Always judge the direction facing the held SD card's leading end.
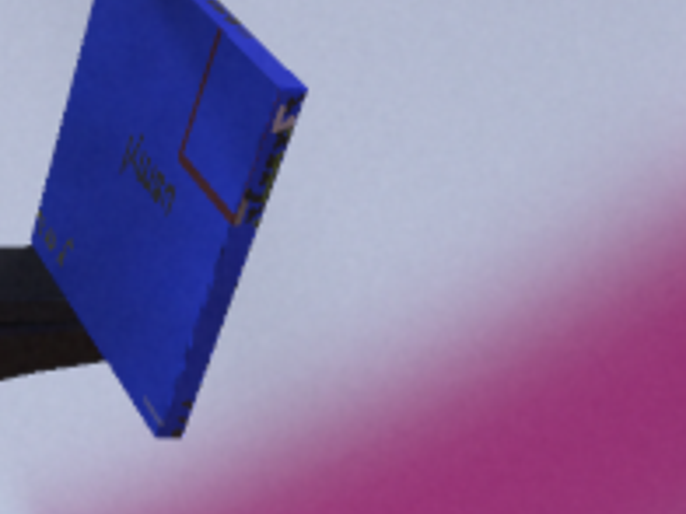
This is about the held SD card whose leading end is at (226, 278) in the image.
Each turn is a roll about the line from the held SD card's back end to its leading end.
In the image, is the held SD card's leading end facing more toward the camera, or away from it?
toward
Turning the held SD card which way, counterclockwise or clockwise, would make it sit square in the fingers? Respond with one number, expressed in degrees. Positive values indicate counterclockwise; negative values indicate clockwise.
5
